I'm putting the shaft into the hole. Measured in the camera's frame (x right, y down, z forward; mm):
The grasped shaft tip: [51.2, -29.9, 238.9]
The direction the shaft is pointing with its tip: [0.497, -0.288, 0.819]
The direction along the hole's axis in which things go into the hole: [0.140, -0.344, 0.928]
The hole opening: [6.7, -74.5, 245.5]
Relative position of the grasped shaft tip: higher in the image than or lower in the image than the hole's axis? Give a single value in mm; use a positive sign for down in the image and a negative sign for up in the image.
39.5
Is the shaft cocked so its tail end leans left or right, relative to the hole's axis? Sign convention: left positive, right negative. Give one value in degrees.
22
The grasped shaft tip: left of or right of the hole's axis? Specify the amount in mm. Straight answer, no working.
right, 47.1 mm
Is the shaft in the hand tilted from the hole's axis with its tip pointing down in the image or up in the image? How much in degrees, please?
down, 1 degree
